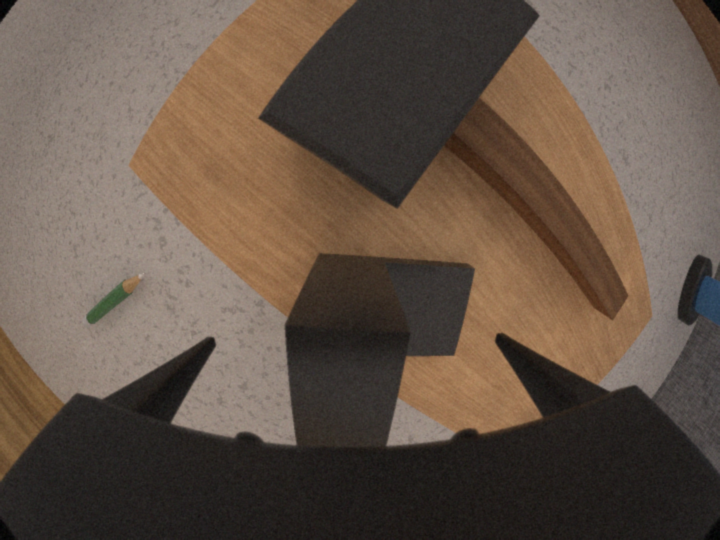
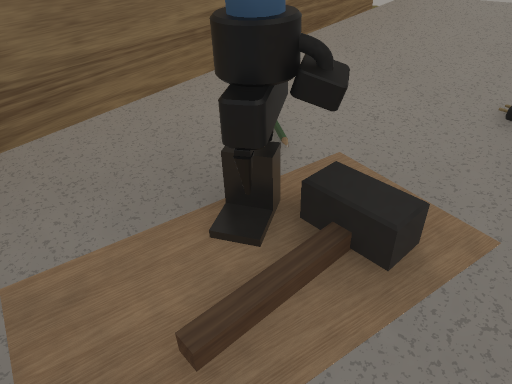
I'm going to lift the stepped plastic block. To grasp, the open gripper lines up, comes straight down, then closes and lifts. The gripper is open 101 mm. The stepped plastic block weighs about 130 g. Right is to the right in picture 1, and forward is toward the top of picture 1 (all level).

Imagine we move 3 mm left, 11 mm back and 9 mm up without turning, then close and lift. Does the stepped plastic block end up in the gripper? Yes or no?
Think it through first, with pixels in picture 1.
Open fingertips: (206, 377) and (491, 376)
Their height above the table: 63 mm
Way in: clear.
The fingers overlap it by 9 mm from their tips.
Width at the pads: 31 mm
Once gripped, the pads press on it about 5° from head-on.
Weight: about 130 g
Center of mass: (360, 334), 8 mm horizontally from the middle of where it's gripped
The pads can hold that.
Answer: Yes

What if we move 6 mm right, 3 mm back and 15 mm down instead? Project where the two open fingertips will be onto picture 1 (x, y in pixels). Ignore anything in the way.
(246, 329) and (490, 324)

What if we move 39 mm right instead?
(319, 346) and (568, 327)
